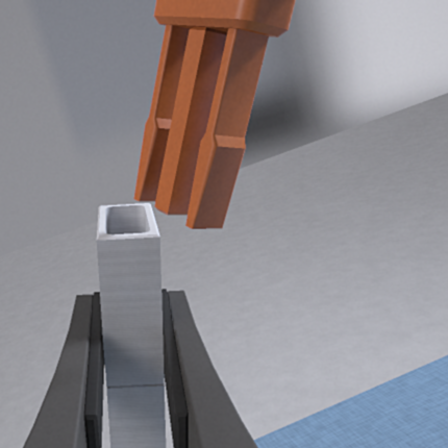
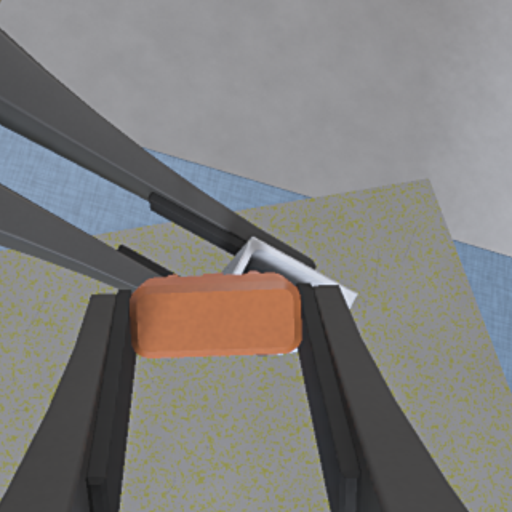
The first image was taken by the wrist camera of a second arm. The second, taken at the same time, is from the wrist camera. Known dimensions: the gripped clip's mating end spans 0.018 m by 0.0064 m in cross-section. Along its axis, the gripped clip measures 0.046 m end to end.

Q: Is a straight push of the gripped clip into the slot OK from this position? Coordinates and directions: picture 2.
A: Not yet. Swing the gripped clip's back end 6° right and 11° up in the image, pivoting on its leading end. Twist it 31° clockwise, as seen from its back end. Move the gripped clip 0.015 m right and 0.001 m up in the image. Then push it straight in.
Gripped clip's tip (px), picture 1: x=175, y=212
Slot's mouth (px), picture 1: x=126, y=218
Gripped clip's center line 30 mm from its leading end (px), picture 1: x=217, y=18
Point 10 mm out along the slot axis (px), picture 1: x=123, y=166
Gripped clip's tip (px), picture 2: x=213, y=290
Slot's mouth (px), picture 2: x=292, y=289
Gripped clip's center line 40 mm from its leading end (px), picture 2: x=214, y=315
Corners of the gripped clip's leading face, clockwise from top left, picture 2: x=168, y=274, x=257, y=271, x=259, y=306, x=170, y=310
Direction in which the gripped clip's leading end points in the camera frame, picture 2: [0.07, -0.02, 1.00]
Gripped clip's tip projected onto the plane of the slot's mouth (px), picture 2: x=211, y=293
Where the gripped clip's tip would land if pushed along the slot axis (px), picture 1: x=176, y=237

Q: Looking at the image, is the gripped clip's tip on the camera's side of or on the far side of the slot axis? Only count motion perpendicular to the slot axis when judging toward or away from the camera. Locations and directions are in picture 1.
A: Camera's side

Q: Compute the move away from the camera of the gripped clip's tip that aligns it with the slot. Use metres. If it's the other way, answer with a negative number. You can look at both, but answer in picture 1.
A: +0.013
